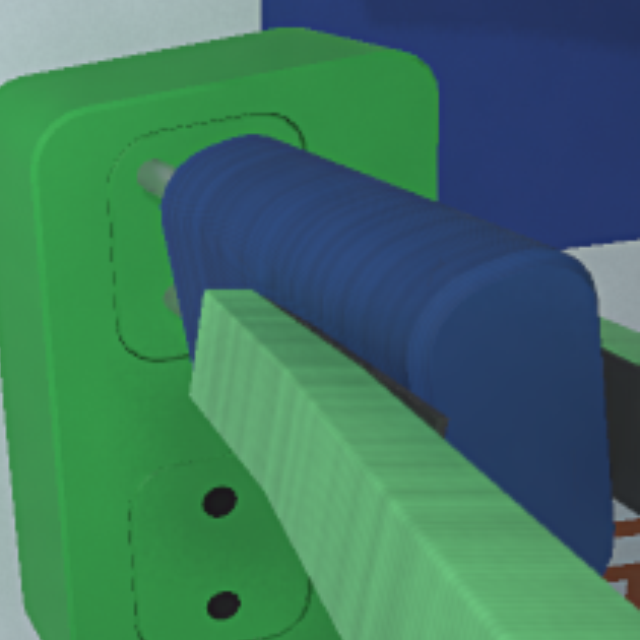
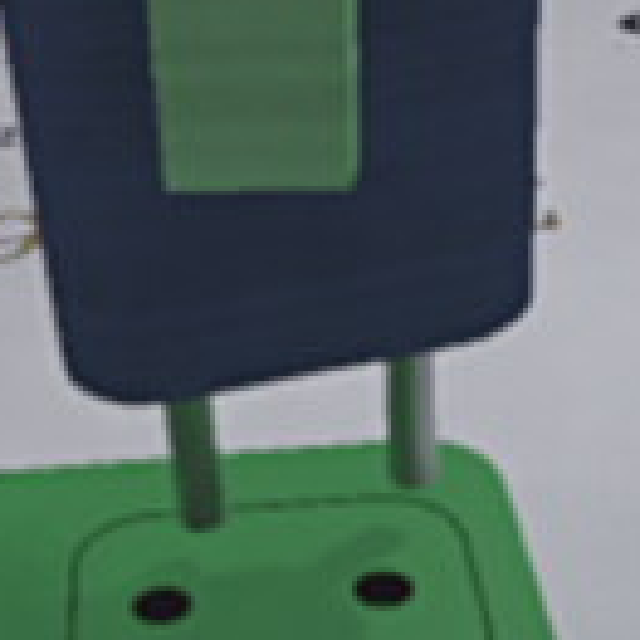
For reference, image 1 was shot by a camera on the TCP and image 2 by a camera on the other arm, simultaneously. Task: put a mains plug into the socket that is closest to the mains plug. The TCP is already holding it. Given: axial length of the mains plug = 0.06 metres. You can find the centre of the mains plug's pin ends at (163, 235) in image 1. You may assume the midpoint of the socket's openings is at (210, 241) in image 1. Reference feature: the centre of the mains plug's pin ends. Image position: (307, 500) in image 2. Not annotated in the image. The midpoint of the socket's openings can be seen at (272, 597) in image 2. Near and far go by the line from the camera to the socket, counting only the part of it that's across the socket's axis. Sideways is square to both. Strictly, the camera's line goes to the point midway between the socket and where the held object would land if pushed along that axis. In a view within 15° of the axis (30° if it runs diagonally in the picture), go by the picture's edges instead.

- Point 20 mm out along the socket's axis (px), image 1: (291, 291)
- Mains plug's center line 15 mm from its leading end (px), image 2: (296, 358)
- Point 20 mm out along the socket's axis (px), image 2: (258, 397)
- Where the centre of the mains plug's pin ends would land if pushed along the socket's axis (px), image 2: (309, 537)
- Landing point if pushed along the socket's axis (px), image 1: (150, 226)

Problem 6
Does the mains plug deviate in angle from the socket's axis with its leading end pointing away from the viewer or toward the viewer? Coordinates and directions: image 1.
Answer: Toward

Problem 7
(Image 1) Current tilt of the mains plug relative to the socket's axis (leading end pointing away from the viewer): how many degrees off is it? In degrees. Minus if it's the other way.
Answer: -3

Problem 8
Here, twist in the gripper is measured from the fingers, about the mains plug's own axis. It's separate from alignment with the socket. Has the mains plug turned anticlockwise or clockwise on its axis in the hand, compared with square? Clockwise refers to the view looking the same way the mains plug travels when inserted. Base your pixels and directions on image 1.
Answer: Anticlockwise

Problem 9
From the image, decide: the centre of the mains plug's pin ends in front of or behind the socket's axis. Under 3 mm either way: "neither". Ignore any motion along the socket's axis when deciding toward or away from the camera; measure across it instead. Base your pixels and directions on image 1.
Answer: In front

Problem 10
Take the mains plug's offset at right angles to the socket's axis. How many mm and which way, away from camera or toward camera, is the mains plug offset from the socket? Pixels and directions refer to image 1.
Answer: 8.8 mm toward the camera.

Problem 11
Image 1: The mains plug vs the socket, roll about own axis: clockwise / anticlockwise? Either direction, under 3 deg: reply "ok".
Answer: Anticlockwise

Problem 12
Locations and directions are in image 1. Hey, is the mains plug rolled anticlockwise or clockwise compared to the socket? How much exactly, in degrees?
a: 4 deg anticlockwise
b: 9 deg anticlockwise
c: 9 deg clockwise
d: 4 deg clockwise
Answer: b

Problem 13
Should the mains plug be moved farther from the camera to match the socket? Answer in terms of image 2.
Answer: No
